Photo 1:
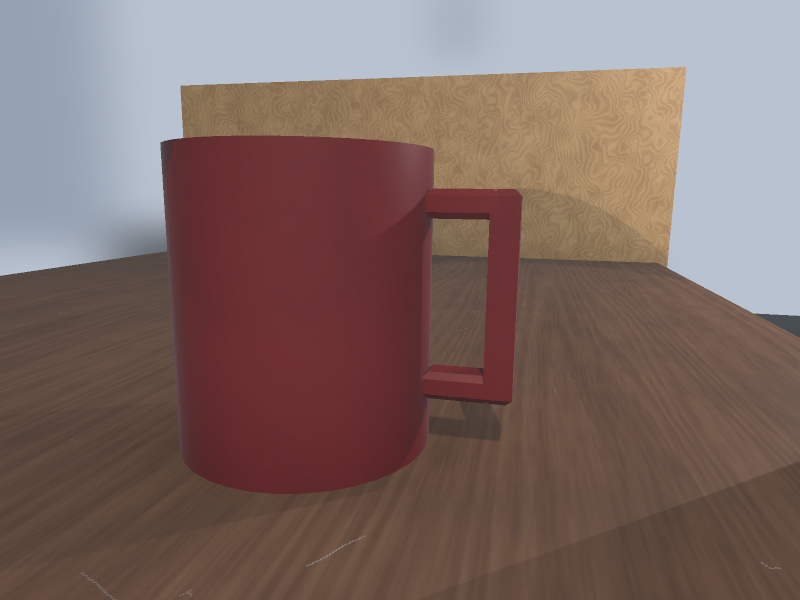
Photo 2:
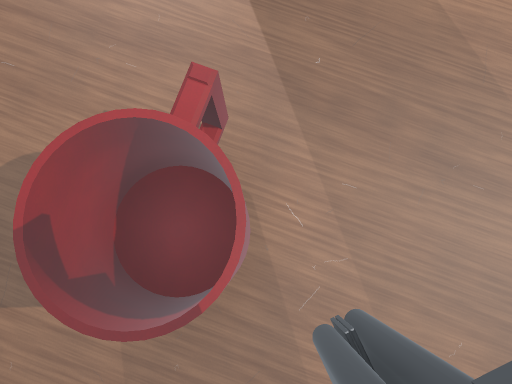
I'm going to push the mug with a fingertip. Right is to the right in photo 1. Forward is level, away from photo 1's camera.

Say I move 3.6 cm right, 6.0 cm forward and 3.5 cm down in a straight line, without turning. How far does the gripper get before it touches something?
All the way
